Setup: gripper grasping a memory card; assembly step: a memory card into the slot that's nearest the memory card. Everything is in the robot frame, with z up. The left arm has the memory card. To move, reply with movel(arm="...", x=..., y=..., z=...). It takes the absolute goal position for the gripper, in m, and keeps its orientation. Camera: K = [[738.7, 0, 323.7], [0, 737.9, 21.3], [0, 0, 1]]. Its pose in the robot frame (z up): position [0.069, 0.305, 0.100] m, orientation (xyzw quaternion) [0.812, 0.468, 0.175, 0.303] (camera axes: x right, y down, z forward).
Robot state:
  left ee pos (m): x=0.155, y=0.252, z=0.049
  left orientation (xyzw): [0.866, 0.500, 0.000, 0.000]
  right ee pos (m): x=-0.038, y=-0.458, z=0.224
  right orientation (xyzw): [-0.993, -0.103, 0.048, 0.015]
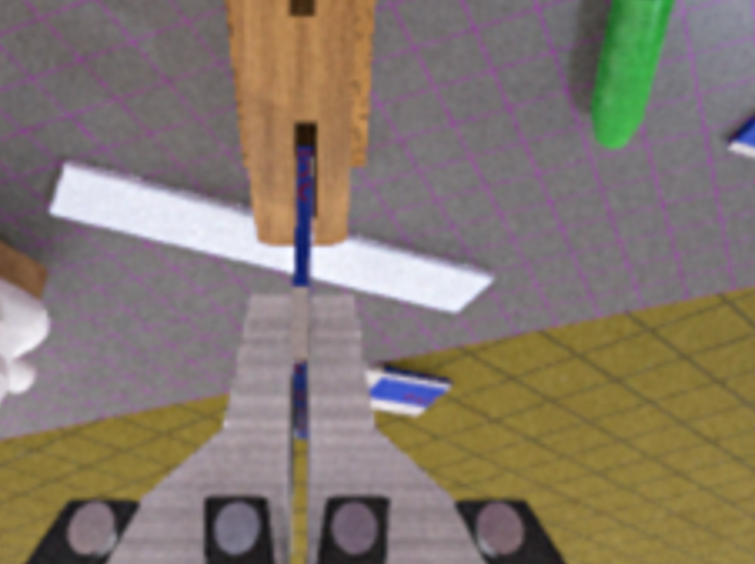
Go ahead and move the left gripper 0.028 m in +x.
movel(arm="left", x=0.183, y=0.252, z=0.049)
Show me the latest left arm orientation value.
[0.866, 0.500, 0.000, 0.000]
